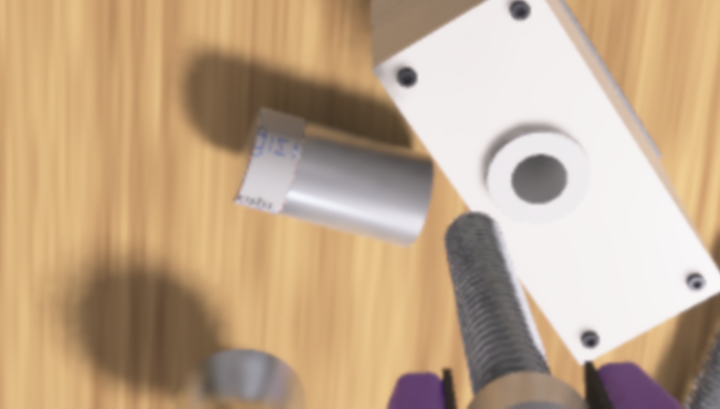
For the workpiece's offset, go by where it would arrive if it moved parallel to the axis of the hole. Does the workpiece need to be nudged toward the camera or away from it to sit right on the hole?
Away from it
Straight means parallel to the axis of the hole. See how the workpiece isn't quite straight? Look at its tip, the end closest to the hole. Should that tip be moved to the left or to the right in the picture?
Right
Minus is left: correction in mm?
16 mm
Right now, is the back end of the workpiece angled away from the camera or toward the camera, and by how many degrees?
Toward the camera, 11 degrees
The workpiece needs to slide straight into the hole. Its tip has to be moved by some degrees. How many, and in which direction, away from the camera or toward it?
11 degrees, toward the camera.
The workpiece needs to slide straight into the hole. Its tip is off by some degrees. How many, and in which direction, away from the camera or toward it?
11 degrees, away from the camera.
